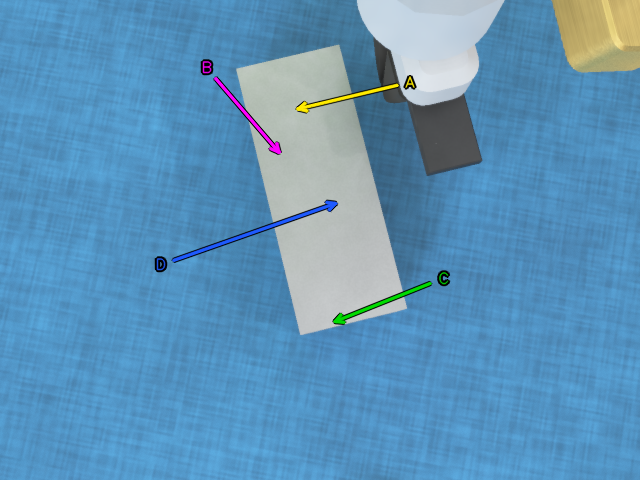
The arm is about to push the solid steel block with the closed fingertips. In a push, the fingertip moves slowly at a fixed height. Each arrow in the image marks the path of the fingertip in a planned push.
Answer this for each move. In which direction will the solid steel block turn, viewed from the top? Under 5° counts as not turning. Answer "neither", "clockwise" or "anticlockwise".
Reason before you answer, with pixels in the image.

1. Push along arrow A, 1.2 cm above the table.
Center of mass: (319, 196)
Path: (397, 85) to (298, 108)
Looking along the push, its line passes 4.6 cm right of the center of mass.
Pushing on the right turns it counterclockwise.
Answer: anticlockwise
